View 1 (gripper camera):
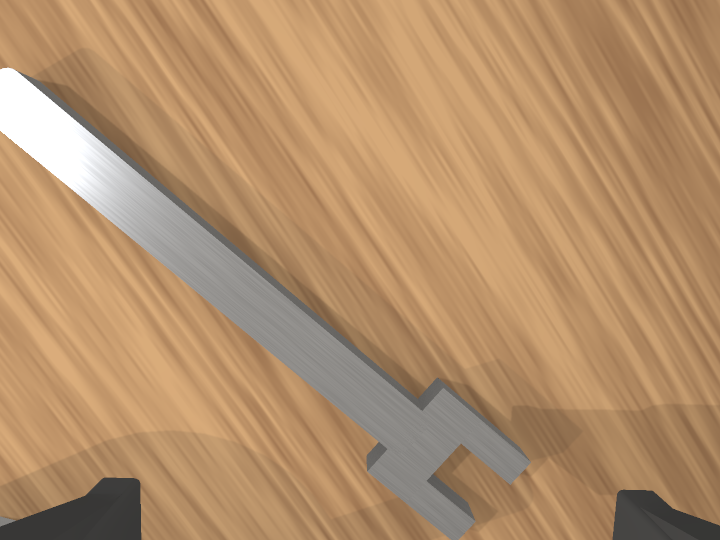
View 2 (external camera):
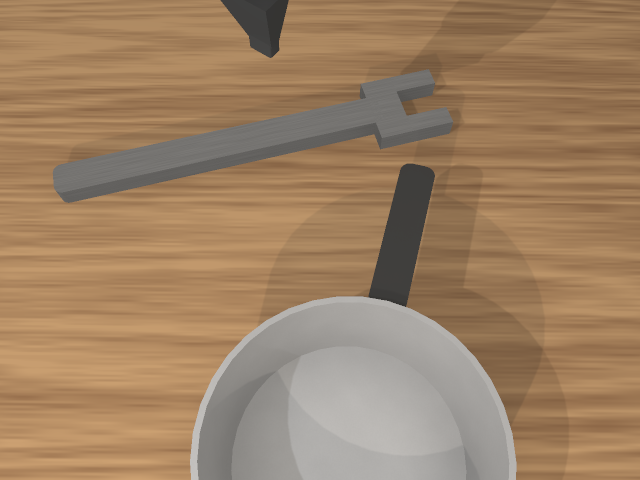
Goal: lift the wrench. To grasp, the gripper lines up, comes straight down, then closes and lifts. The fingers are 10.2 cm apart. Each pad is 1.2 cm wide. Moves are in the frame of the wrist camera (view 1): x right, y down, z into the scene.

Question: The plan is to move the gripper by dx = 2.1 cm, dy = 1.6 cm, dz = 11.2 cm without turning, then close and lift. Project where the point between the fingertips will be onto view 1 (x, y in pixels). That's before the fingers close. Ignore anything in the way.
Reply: (413, 418)

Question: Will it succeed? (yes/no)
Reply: no

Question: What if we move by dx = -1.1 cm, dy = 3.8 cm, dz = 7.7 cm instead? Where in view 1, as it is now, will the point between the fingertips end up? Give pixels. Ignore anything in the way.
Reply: (343, 504)

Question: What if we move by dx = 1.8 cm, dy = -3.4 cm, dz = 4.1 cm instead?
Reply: (431, 333)
